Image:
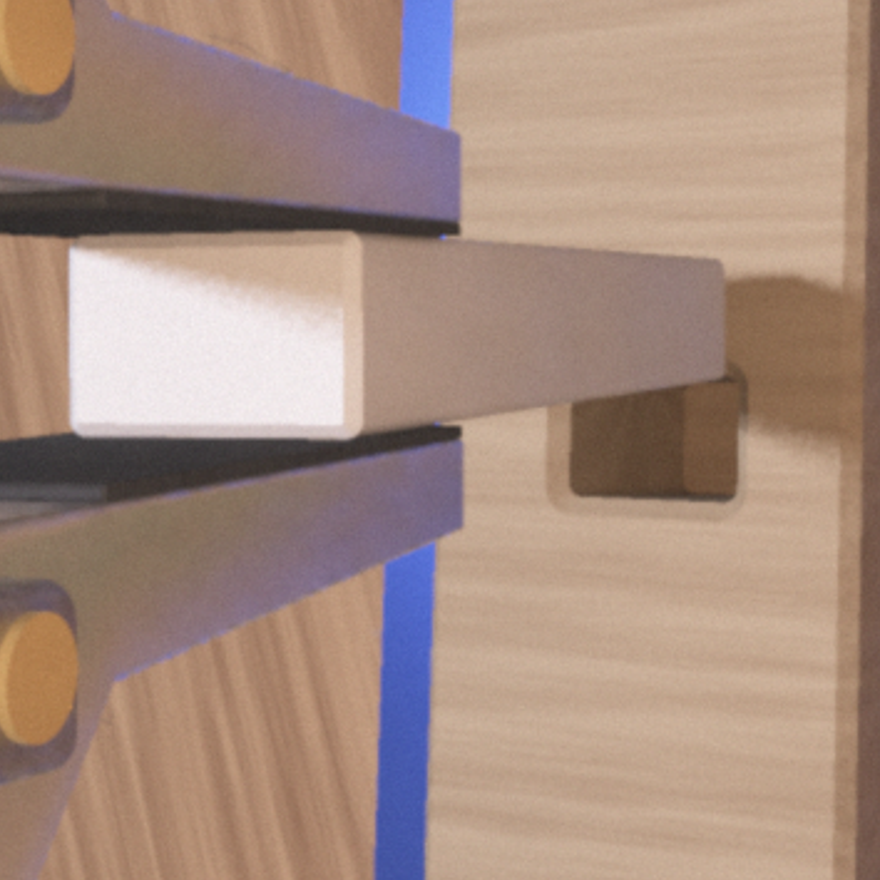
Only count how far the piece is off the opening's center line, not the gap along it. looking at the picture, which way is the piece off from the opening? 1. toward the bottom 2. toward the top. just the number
2

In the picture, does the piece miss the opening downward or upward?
It misses upward in the picture.

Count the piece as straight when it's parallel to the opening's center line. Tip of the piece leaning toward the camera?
No

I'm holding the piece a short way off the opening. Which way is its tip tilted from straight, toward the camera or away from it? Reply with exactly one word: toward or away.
away

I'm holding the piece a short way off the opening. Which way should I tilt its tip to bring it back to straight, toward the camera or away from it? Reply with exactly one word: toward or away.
toward

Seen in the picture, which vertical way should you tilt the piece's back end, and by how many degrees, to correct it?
Up, 3°

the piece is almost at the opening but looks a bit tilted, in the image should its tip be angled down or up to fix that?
its tip should be angled down.

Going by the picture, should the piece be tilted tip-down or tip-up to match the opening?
tip-down

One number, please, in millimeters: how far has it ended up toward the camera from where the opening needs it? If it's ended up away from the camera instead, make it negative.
+3.0 mm
